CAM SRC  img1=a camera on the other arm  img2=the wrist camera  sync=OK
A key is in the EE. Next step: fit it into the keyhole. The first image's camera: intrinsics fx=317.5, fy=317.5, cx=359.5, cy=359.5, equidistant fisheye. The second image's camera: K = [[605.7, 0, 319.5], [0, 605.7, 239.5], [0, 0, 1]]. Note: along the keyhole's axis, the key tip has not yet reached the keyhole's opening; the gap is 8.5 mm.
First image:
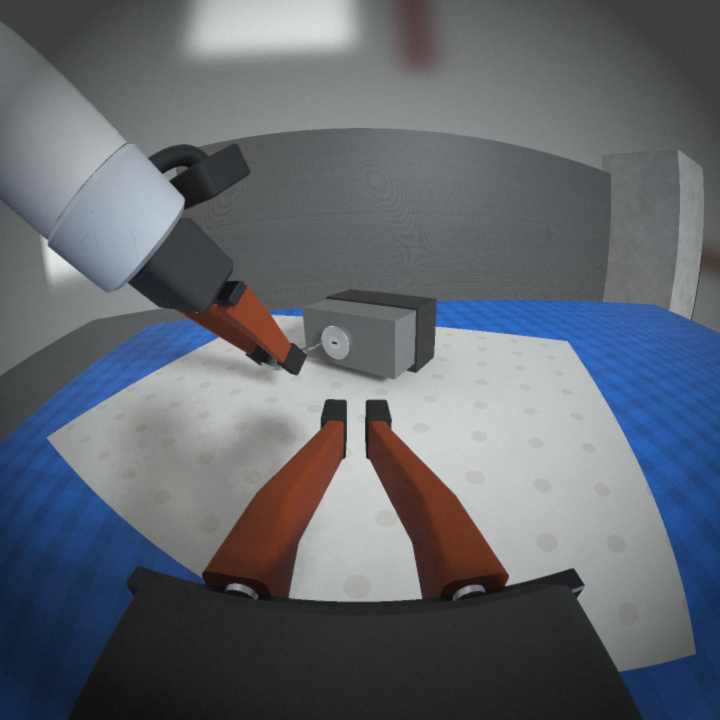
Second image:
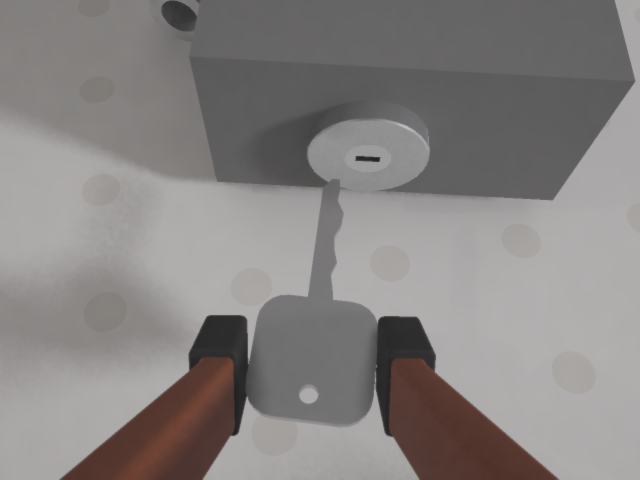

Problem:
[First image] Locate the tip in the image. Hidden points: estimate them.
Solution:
(321, 342)
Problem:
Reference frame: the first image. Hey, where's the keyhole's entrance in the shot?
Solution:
(334, 343)
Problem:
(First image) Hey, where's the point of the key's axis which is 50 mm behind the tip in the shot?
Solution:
(277, 362)
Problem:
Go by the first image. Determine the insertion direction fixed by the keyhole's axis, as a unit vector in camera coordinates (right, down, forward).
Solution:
[0.57, -0.35, 0.75]
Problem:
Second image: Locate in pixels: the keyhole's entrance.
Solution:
(367, 158)
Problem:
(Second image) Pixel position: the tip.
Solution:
(336, 181)
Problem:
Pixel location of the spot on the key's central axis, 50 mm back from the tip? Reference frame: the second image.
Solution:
(311, 376)
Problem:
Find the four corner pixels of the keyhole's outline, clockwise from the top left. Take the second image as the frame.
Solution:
(355, 155), (380, 156), (379, 162), (355, 160)
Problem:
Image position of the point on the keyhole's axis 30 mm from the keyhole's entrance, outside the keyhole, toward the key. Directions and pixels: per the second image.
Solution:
(366, 262)
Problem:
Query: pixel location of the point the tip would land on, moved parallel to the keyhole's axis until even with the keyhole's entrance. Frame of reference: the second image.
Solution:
(337, 153)
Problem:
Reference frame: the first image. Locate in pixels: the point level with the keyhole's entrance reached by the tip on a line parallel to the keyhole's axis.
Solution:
(327, 339)
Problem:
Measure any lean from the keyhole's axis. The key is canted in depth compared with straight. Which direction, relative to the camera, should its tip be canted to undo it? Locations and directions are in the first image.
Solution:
Away from the camera
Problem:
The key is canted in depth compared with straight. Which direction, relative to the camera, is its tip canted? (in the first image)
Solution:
Toward the camera
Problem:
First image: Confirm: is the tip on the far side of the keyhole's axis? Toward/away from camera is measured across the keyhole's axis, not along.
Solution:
yes
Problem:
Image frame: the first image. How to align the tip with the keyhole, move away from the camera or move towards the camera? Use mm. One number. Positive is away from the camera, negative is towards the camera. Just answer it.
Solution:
-6
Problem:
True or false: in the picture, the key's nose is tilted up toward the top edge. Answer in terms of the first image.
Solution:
False
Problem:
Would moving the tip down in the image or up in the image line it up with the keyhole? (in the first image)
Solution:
down
